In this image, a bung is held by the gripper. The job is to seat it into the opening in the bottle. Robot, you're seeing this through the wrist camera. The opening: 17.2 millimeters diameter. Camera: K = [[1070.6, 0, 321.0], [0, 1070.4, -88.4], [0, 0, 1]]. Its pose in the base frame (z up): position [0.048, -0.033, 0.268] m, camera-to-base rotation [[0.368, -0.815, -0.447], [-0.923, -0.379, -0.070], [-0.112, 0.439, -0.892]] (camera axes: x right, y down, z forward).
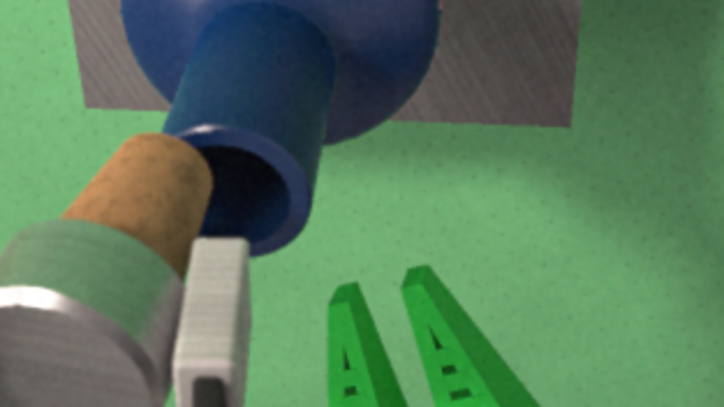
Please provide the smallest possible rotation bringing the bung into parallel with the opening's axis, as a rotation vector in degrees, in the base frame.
[6, 4, 0]
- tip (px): (163, 172)

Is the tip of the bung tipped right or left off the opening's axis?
right

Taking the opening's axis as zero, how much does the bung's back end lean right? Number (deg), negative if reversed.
-6

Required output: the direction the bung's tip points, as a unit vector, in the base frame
[0.08, -0.10, -0.99]

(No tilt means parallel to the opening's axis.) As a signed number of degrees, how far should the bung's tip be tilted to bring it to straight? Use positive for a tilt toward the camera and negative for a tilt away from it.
-4°

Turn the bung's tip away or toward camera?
away

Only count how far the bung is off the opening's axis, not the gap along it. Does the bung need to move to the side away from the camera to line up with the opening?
Yes

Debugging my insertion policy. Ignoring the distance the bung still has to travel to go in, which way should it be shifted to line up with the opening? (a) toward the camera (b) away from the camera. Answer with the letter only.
b
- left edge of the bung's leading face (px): (117, 153)
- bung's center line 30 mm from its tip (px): (59, 367)
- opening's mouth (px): (227, 196)

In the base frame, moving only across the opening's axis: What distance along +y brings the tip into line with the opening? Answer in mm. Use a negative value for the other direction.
-9
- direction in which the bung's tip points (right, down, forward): [0.23, -0.46, 0.86]
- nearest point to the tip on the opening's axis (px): (219, 221)
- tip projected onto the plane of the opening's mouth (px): (173, 148)
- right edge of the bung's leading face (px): (210, 191)
